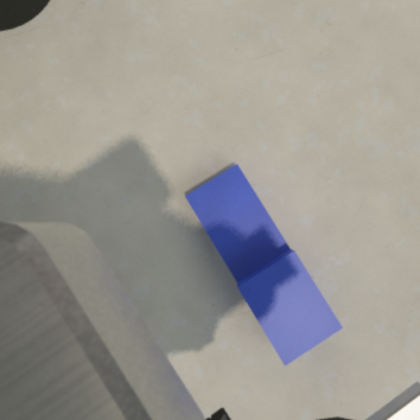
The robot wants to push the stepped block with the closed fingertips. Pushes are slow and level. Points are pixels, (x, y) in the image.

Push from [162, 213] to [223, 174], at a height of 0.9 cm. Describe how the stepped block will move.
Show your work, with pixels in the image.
In the image, it goes mostly right.
The center of mass is at [268, 273].
The push's line passes above the center of mass.
Pushing right, above the center of mass, turns it clockwise.
Answer: It slides, and turns clockwise by about 25° (seen from above).
